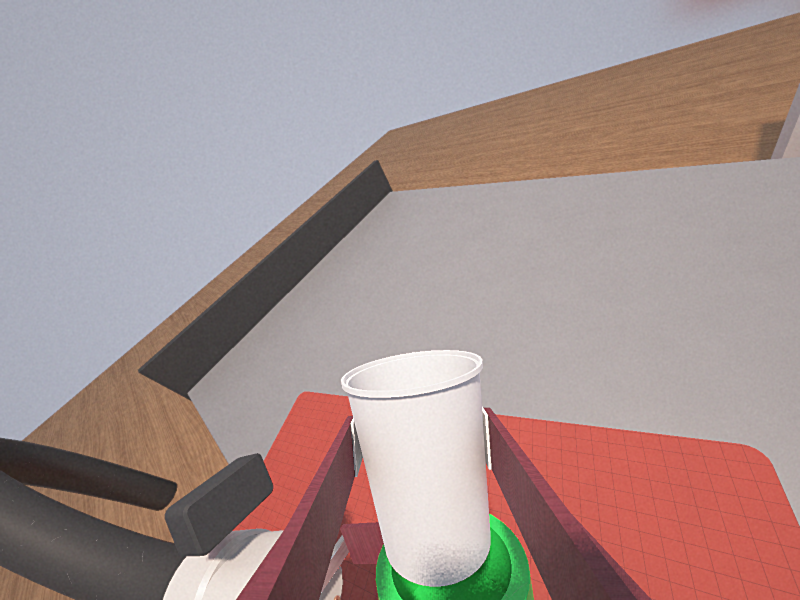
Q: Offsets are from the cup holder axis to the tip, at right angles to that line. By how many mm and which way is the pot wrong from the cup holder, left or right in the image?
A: 3.9 mm left
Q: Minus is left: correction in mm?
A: 3.9 mm
